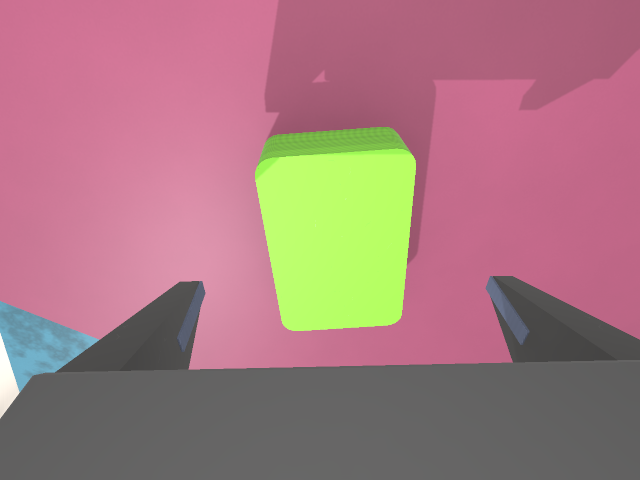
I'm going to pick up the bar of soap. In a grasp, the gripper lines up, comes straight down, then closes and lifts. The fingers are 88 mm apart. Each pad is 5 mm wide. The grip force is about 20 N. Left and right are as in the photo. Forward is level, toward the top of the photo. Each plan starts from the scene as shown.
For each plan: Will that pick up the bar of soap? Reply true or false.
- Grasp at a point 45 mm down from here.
true
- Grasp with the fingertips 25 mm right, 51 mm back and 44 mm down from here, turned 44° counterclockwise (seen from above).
false
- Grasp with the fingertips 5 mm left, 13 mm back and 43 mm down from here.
true
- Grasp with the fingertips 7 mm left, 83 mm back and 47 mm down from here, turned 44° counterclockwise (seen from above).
false
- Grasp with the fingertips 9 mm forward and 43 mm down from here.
true
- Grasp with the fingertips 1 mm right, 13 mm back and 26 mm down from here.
false
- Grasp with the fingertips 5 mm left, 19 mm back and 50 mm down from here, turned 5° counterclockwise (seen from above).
true
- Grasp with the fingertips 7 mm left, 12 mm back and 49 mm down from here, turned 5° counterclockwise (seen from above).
true
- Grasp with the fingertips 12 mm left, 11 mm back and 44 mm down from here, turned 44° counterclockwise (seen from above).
false
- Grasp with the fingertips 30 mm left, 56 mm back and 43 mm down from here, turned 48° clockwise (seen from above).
false
